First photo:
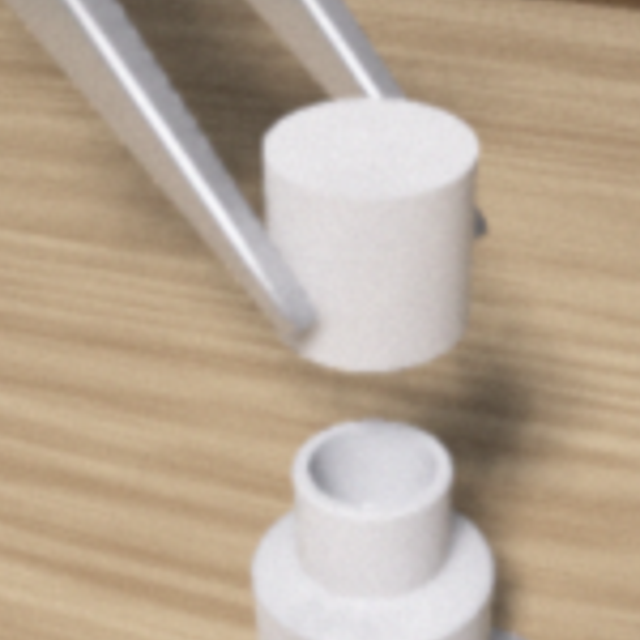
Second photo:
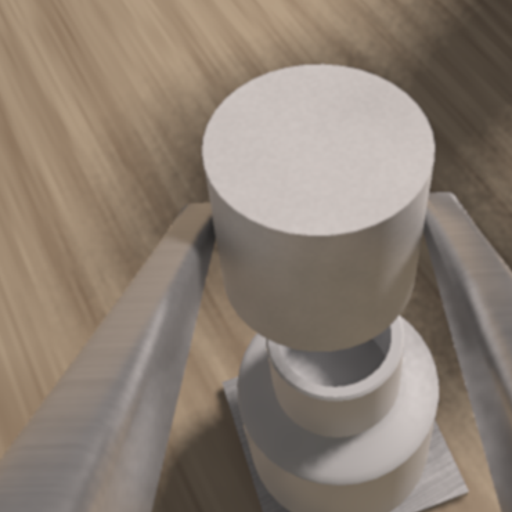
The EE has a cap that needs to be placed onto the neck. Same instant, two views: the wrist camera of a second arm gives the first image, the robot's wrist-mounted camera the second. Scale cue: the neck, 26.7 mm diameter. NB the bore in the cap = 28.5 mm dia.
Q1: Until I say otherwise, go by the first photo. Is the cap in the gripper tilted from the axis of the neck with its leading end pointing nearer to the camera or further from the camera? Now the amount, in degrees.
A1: 3 degrees further
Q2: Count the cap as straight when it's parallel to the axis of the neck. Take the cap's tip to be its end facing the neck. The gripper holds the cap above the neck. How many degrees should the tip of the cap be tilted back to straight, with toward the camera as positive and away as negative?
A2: +3°
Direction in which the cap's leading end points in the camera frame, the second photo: [0.03, 0.65, 0.76]
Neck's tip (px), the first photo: [372, 465]
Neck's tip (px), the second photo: [334, 333]
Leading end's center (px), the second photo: [318, 266]
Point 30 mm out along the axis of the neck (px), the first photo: [371, 312]
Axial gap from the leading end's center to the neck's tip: 28 mm
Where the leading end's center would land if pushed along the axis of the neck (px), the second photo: [323, 345]
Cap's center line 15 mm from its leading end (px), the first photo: [370, 231]
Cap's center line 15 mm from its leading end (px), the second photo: [318, 209]
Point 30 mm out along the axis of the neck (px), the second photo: [330, 247]
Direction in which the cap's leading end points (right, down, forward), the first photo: [0.00, 0.83, 0.56]
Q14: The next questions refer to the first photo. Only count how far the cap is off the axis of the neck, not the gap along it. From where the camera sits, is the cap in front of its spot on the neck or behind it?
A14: behind
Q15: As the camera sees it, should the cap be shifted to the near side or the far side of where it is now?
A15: the near side
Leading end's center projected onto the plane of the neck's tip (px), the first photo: [372, 454]
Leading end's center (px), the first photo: [371, 312]
